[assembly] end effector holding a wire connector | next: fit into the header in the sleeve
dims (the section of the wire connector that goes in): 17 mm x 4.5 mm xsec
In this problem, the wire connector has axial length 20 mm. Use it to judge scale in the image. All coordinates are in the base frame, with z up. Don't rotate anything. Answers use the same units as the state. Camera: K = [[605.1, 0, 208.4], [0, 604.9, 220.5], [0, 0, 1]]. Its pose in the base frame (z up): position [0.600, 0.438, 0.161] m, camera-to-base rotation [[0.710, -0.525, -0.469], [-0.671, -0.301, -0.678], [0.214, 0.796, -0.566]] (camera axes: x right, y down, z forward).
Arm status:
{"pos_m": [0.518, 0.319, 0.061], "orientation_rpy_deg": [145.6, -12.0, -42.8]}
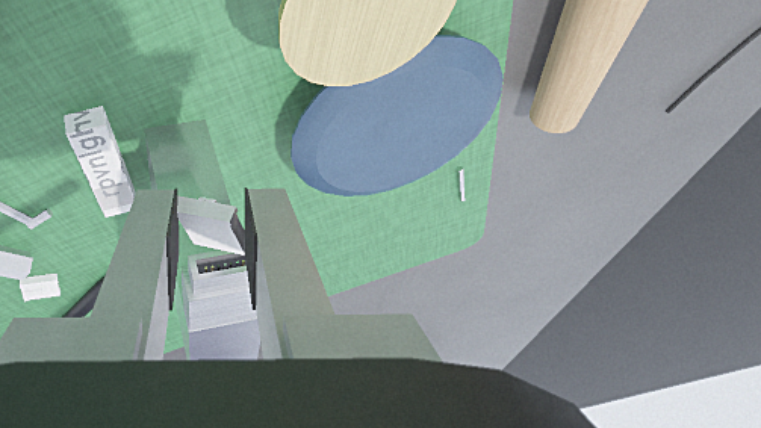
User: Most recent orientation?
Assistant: [145.6, -12.0, -42.8]
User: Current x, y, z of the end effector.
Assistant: [0.518, 0.319, 0.061]
